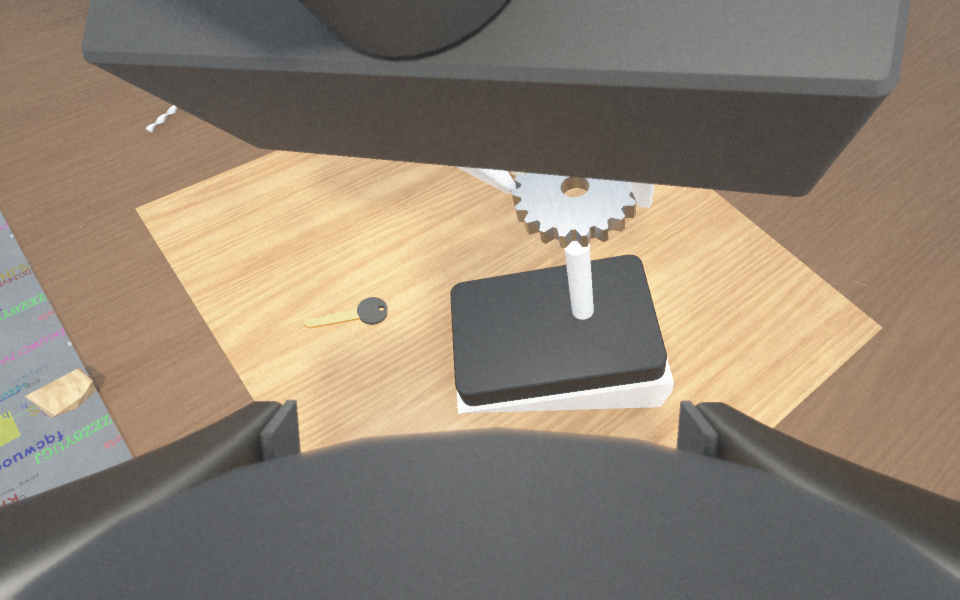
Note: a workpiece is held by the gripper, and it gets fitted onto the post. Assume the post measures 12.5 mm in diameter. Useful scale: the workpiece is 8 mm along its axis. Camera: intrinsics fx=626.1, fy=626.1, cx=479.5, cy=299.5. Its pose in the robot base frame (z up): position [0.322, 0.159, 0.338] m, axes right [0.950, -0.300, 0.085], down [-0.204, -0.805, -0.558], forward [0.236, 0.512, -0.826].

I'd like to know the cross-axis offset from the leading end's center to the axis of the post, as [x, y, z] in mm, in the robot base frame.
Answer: [-1.6, 0.0, -0.4]
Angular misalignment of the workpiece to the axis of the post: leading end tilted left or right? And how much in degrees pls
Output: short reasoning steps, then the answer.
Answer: Leading end at [575, 198]
10 mm back along its center line: [574, 183]
If it were straight, that would be at [574, 183]
The difference has a component of 0.0 px left
At about 2.29 px/mm, that's 0.0 / 2.29 = 0.0 mm
Its rear end leans asin(0.0 / 10) = 0° that way
=> 0°
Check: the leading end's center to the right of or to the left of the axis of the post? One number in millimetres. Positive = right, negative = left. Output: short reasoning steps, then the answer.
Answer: Leading end at [575, 198], post at [576, 244]
Gap along the axis ≈ 33.7 mm
Pushed straight on, it lands at [579, 243]
Its miss has a component of 3.1 px right
Scale that way ≈ 2.02 px/mm
Offset = 3.1 / 2.02 = 1.5 mm
=> 1.5
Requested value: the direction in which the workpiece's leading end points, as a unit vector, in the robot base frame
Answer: [0.26, -0.06, -0.96]
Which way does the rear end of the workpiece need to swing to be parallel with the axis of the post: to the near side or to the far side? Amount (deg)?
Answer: 0°
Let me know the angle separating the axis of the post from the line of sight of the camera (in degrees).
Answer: 37
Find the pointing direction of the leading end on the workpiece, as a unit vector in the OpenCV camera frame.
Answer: [0.18, 0.53, 0.83]
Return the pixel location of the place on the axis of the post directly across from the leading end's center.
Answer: [572, 200]
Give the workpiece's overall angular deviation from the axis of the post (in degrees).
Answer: 0
